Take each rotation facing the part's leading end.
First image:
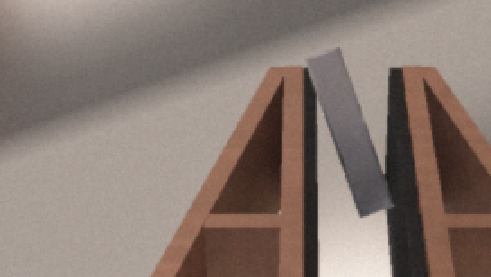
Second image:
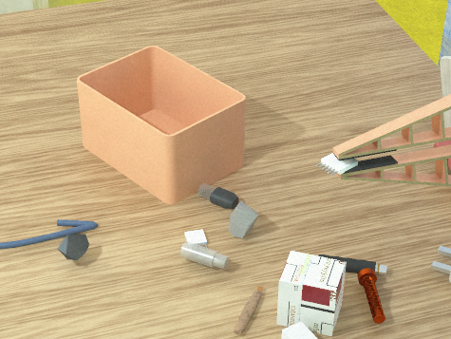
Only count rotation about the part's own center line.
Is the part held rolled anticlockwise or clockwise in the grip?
clockwise
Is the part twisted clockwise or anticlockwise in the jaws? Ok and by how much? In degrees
19 degrees clockwise
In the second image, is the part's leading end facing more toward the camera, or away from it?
toward
